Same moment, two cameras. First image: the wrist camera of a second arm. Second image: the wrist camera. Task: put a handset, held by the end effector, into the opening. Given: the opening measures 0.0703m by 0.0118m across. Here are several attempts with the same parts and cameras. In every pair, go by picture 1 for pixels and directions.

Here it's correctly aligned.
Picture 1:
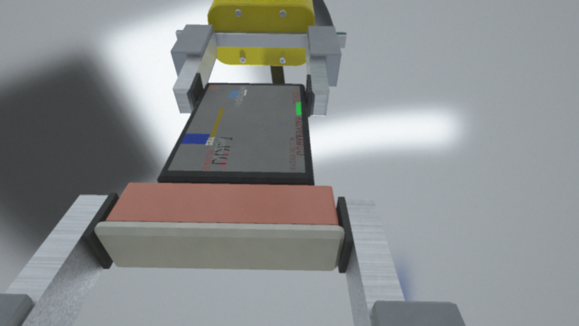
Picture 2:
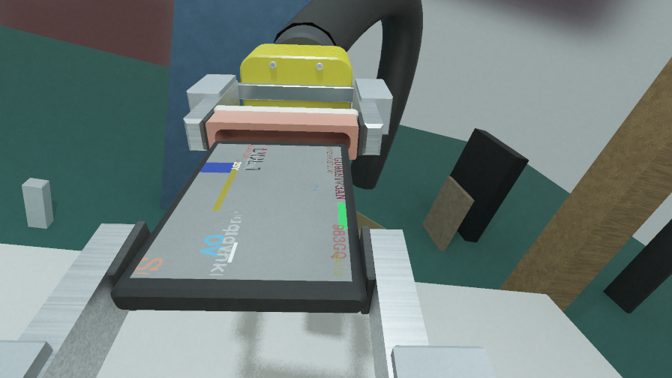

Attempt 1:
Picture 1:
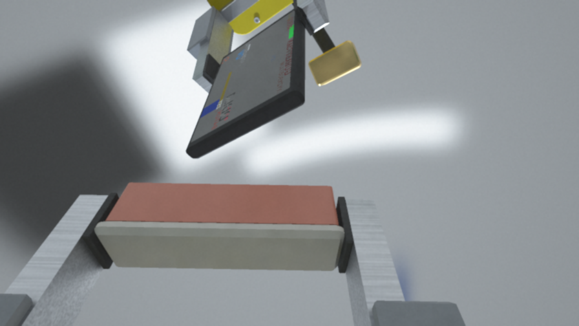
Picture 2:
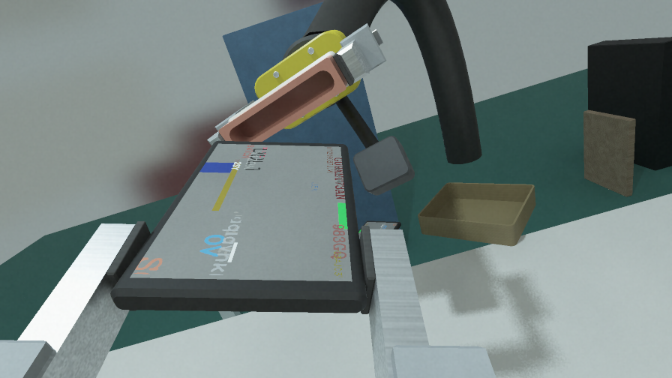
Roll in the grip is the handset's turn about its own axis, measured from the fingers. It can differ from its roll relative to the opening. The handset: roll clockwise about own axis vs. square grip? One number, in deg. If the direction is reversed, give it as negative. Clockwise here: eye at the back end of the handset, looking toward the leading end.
0
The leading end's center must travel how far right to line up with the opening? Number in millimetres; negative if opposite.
3.6
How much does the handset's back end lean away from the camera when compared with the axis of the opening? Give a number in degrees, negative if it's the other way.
-8
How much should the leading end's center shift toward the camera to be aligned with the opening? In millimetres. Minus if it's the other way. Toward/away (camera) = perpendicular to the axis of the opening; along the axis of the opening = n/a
-13.1
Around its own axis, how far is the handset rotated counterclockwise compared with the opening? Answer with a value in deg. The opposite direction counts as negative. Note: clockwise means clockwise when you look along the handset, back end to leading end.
-34

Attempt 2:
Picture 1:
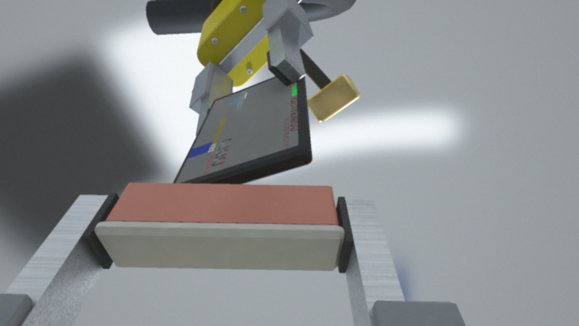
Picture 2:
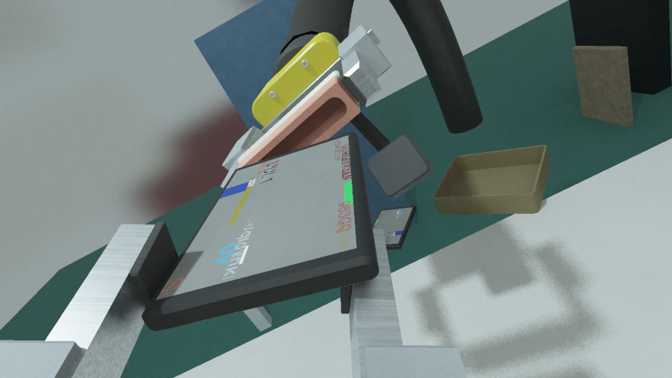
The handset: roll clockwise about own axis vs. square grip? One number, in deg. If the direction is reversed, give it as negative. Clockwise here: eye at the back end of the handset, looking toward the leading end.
-21
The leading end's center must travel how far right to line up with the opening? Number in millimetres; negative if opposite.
0.5
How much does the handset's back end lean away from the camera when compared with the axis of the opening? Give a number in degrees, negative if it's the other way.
2
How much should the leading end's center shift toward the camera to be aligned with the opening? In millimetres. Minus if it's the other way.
-2.9
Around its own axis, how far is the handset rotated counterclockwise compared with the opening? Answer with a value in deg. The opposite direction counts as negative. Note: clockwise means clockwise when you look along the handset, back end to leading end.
-22

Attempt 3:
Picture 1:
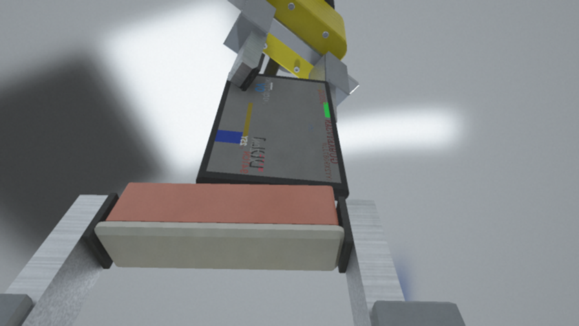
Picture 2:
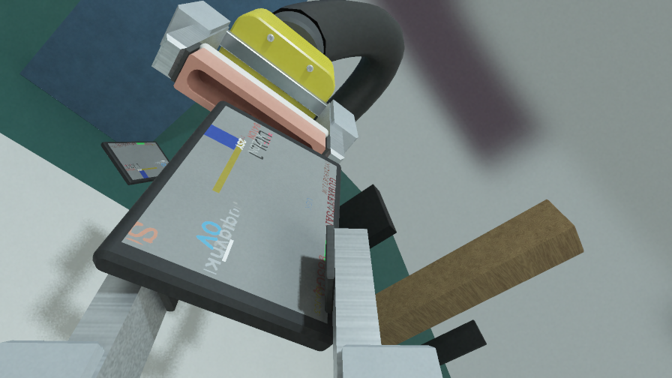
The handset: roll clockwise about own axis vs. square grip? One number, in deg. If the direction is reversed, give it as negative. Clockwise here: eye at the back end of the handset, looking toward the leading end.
29
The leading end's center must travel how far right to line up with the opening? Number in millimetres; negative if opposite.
-16.2
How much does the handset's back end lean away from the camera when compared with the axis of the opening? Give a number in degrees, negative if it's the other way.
-5
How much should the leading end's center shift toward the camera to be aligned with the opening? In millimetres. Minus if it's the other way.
1.2
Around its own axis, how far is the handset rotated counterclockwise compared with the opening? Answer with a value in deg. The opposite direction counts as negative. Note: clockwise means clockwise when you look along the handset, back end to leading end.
6
